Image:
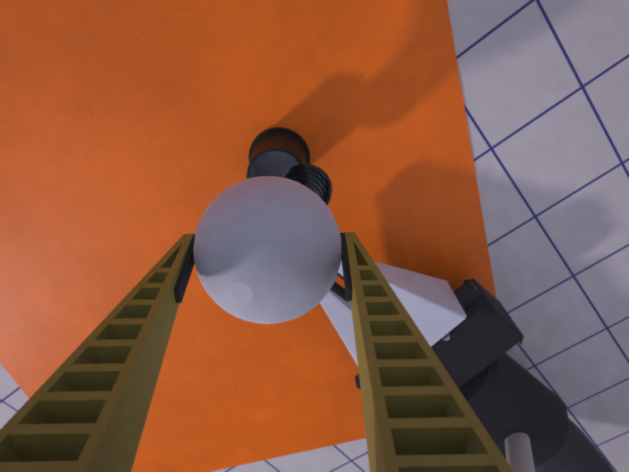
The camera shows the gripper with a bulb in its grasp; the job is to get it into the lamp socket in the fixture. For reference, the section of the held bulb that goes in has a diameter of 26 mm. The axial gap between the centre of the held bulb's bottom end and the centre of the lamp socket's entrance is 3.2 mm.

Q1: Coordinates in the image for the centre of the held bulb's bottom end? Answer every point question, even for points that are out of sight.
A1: [307, 187]
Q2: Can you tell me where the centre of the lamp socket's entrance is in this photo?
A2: [276, 177]
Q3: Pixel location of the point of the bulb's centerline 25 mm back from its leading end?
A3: [293, 210]
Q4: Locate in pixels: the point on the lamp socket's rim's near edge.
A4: [278, 151]
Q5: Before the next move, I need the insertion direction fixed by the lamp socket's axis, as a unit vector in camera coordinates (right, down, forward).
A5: [-0.01, -0.47, 0.88]
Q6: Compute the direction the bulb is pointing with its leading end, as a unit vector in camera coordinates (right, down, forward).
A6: [0.25, -0.49, 0.83]
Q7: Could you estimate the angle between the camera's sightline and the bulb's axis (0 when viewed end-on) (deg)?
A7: 29
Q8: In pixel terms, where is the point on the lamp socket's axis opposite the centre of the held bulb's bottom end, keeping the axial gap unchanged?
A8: [276, 179]
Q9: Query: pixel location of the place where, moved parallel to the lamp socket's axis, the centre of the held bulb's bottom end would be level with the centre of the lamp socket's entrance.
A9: [307, 184]
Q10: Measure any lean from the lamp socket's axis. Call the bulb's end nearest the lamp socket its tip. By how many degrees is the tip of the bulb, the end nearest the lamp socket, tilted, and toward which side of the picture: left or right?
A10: 14° to the right
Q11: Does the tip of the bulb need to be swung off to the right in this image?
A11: No.
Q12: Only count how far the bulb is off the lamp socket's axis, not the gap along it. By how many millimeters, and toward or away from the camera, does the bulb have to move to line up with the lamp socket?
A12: 2.5 mm toward the camera.
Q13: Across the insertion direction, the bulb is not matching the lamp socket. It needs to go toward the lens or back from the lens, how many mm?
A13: Toward the lens, 2.5 mm.
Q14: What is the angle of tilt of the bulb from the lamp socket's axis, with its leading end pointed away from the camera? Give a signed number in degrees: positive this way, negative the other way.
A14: -4
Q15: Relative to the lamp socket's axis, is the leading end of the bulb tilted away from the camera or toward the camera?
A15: toward
